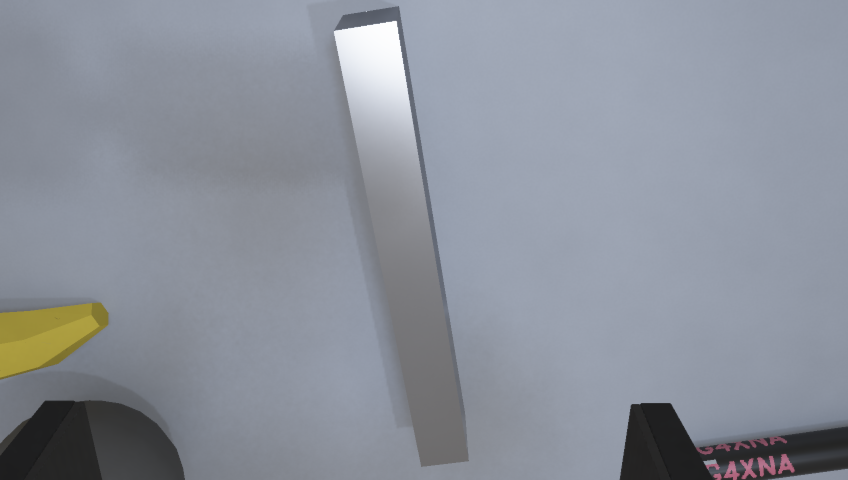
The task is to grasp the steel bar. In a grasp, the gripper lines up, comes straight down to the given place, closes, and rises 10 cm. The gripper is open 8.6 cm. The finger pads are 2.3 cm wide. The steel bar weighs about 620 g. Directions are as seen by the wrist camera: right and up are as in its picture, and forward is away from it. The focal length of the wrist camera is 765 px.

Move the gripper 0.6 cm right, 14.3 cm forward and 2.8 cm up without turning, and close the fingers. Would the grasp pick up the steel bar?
Yes.

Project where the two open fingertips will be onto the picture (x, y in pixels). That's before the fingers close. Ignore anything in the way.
(288, 263) and (533, 264)

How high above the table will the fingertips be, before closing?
1.1 cm

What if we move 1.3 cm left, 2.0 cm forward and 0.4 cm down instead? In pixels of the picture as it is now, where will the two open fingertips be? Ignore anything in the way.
(76, 447) and (527, 449)
